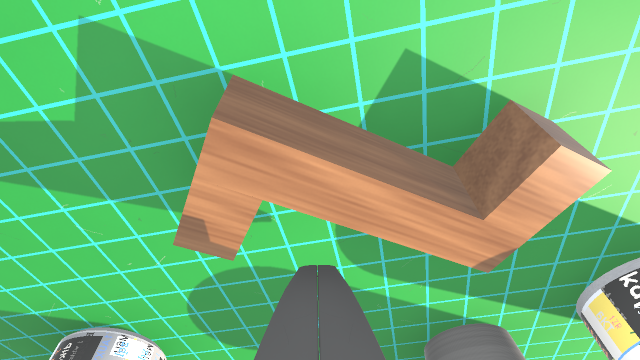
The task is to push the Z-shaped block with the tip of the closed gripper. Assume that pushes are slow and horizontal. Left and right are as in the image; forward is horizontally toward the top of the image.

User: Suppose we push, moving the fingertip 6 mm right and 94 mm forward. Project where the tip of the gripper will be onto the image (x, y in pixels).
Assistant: (336, 41)

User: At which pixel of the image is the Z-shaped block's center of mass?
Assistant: (370, 181)

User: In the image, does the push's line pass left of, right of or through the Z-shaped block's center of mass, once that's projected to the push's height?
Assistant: Left of it

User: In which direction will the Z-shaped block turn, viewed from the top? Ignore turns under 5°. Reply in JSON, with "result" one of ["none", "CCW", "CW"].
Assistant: {"result": "CW"}
